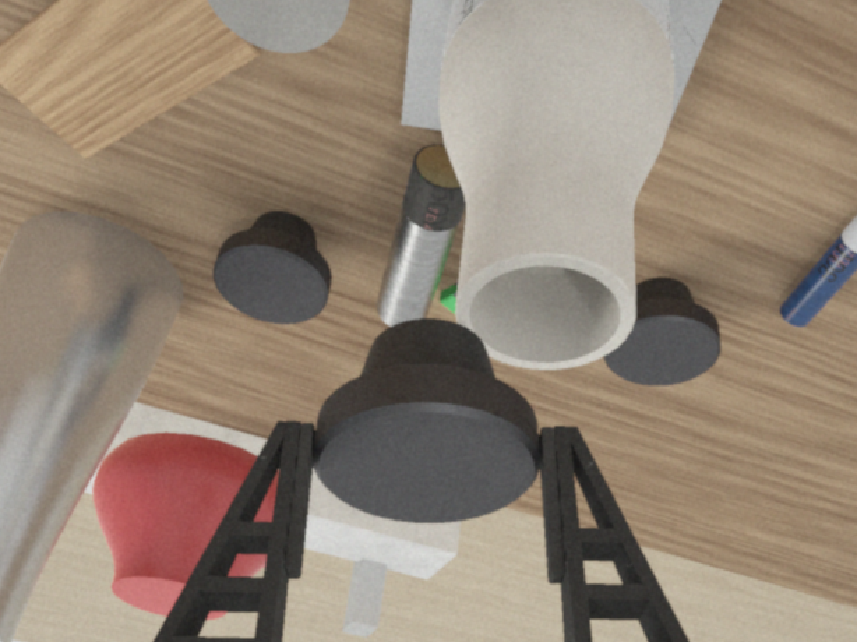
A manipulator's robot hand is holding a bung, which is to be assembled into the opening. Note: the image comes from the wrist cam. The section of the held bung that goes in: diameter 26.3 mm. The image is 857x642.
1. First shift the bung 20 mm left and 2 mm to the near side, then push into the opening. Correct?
No. That move goes the wrong way. Swing the bung's rear end 5 deg left, pivoting on its leading end. Move the bung 20 mm right and 2 mm to the near side. Then slide it straight in.
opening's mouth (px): x=544, y=317
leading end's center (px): x=428, y=357
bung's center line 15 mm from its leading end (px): x=427, y=427
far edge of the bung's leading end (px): x=428, y=392
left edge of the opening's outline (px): x=469, y=311
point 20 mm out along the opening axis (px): x=539, y=410
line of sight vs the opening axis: 50 deg
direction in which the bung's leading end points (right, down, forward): [0.02, -0.83, 0.56]
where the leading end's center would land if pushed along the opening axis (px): x=433, y=316
